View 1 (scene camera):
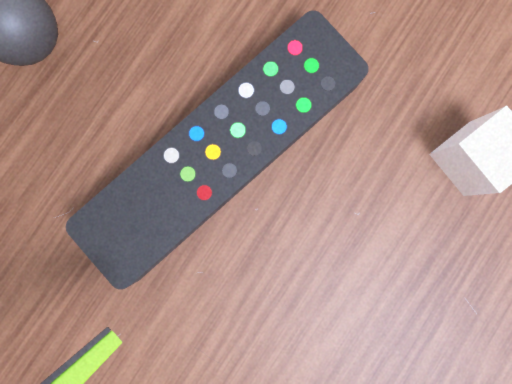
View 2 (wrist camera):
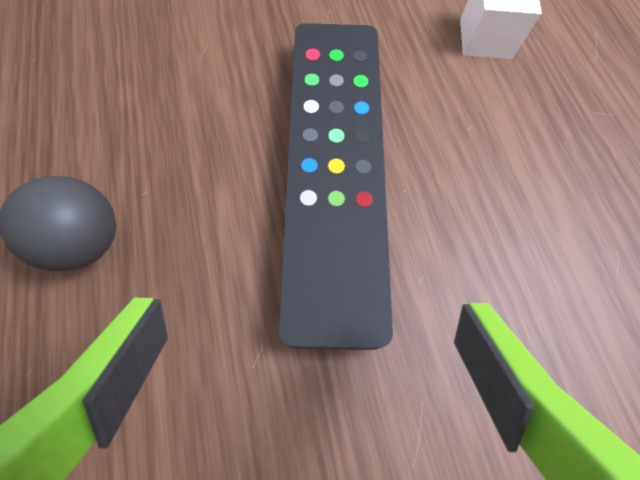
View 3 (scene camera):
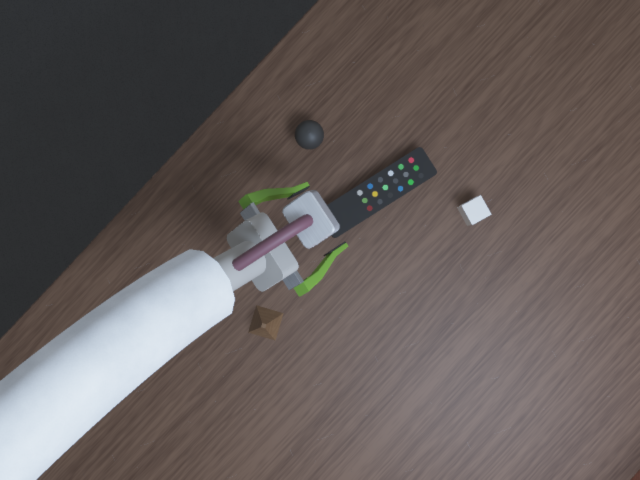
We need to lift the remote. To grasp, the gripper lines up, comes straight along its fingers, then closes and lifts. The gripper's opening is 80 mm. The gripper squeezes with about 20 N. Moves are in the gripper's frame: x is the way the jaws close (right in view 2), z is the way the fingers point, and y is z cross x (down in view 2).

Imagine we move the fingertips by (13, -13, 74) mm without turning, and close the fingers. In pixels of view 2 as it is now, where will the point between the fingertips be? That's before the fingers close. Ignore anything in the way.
(344, 191)

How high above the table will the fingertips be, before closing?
15 mm

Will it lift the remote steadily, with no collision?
Yes.

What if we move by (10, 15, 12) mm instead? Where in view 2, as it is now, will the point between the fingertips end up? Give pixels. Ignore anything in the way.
(341, 335)

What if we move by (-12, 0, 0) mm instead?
(267, 320)
